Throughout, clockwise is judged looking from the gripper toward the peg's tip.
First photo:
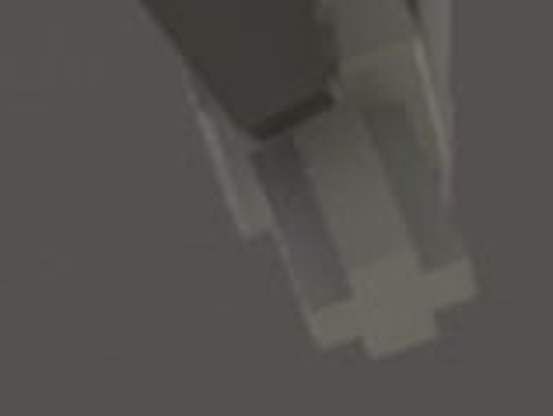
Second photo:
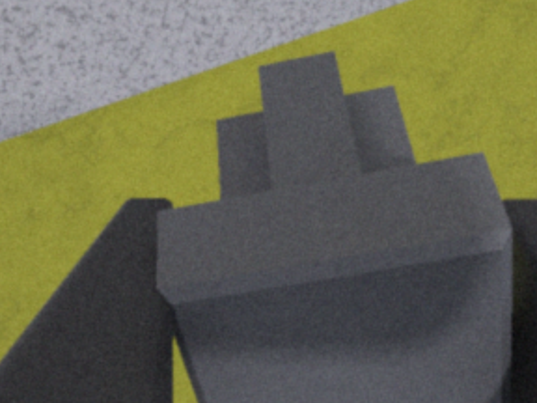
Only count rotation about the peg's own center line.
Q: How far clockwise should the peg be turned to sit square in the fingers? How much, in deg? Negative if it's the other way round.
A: +14
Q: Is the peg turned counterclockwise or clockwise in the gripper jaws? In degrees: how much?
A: counterclockwise, 14 deg
